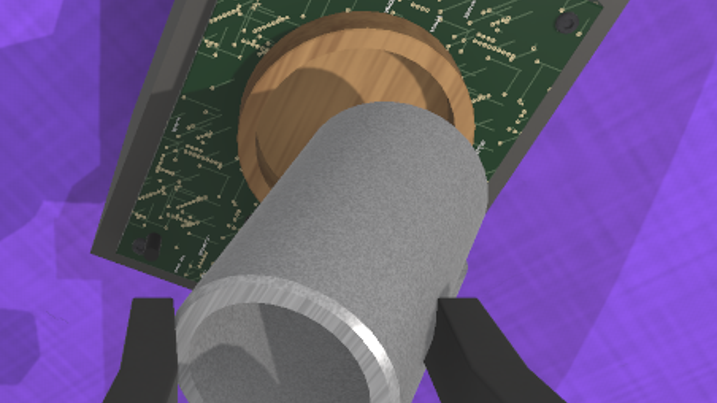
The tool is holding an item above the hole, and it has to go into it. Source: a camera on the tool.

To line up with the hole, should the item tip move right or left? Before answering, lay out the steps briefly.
Tip at (390, 189), hole at (353, 142)
Gap along the axis ≈ 23.4 mm
Pushed straight in, it lands at (380, 139)
Its miss has a component of 26.8 px right
Scale that way ≈ 4.55 px/mm
Offset = 26.8 / 4.55 = 5.9 mm
So: Left
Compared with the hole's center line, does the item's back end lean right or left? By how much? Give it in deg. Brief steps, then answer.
Tip at (390, 189)
50 mm back along its center line: (310, 324)
If it were straight, that would be at (419, 334)
The difference has a component of 105.6 px left
At about 6.13 px/mm, that's 105.6 / 6.13 = 17.2 mm
Its back end leans asin(17.2 / 50) = 20° that way, so its tip points right
So: 20 degrees left
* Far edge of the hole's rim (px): (368, 224)
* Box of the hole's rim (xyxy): [255, 48, 454, 225]
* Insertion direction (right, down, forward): [0.13, -0.57, 0.81]
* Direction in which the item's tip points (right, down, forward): [0.47, -0.54, 0.70]
